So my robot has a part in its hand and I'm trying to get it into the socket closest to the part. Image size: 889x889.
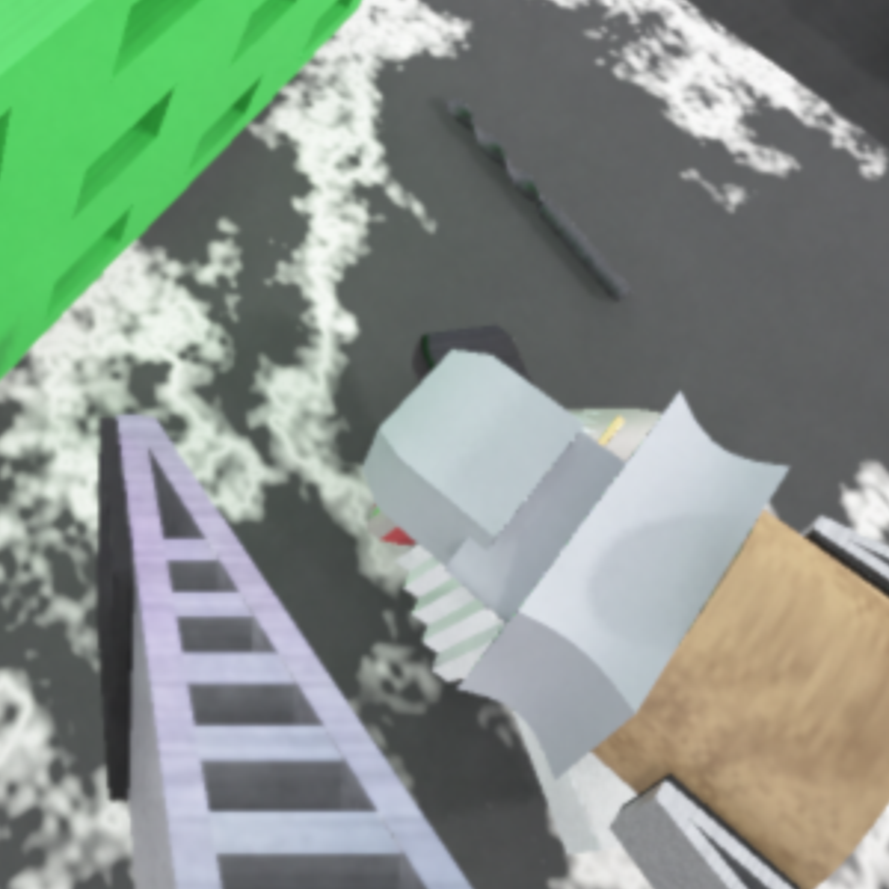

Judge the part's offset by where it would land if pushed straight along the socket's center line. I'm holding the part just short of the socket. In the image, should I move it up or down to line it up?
up
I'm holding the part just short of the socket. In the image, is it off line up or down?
down
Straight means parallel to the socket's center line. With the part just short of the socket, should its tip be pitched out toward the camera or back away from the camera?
Out toward the camera
